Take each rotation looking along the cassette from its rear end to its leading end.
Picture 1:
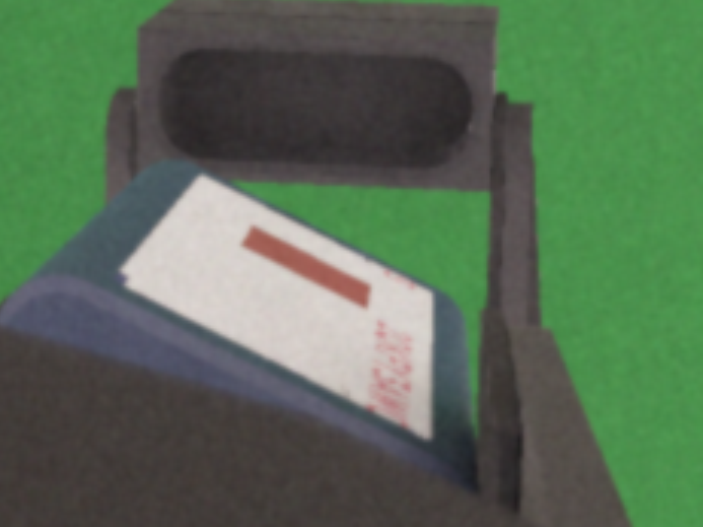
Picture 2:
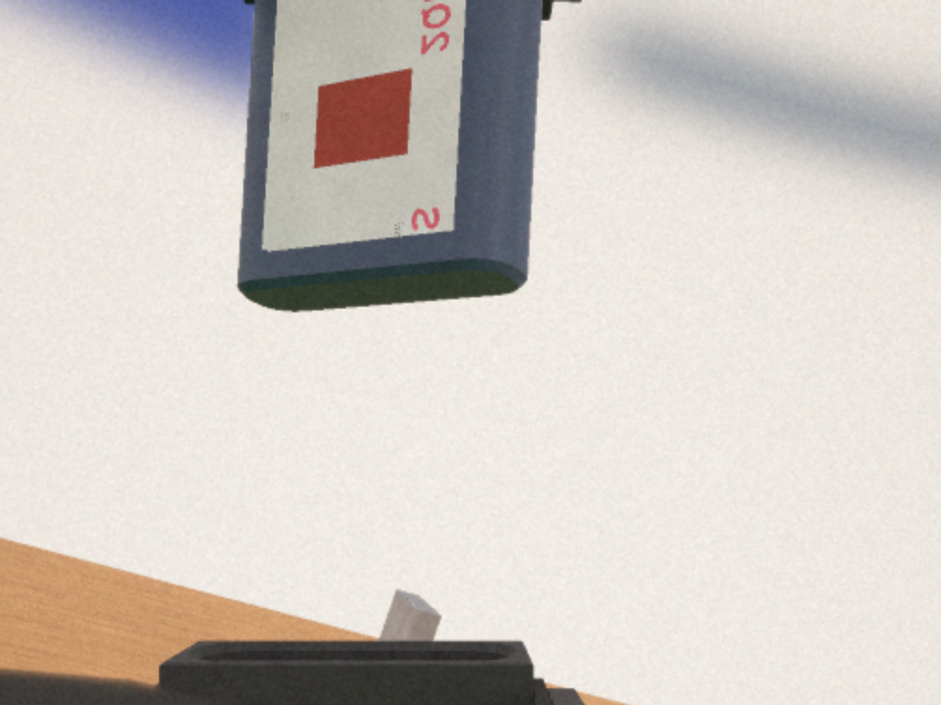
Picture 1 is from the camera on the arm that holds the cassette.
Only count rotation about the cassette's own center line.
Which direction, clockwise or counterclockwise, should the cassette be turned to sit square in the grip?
counterclockwise
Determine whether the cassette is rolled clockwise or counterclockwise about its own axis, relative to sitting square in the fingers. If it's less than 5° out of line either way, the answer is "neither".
clockwise
